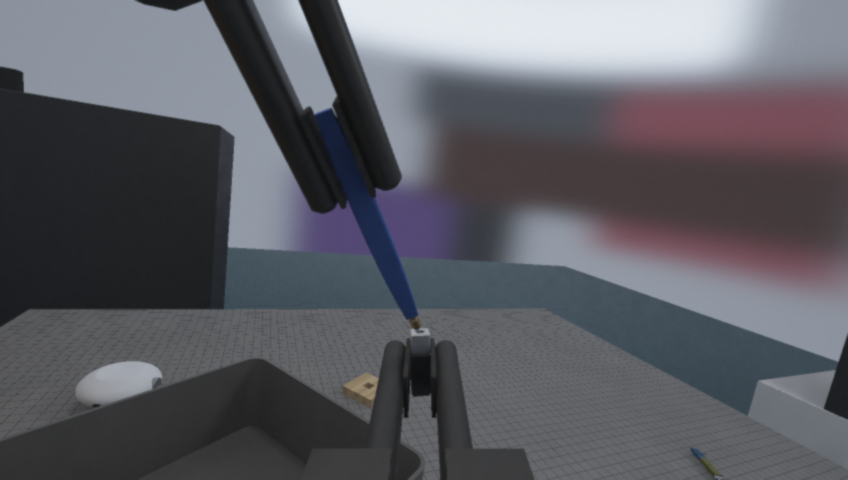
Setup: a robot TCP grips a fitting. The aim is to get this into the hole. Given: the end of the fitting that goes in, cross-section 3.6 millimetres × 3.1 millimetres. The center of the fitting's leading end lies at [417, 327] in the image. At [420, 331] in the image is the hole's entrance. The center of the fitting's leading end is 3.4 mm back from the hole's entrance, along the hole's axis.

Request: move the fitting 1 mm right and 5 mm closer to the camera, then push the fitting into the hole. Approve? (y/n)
No. That move goes the wrong way. Swing the fitting's rear end 18° right and 21° farther from the camera, pivoting on its tip. Shift the fitting 1 mm right and 5 mm farther from the camera. Then slide it straight in.
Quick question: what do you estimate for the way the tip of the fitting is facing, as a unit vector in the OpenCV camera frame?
[0.30, 0.83, 0.47]
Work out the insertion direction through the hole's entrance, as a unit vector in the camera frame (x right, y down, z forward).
[0.01, 0.99, 0.14]
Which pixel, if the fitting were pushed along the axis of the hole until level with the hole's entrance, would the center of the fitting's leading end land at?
[417, 336]
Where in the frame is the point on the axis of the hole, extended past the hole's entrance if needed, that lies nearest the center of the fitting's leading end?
[419, 322]
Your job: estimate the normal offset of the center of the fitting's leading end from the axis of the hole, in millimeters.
5
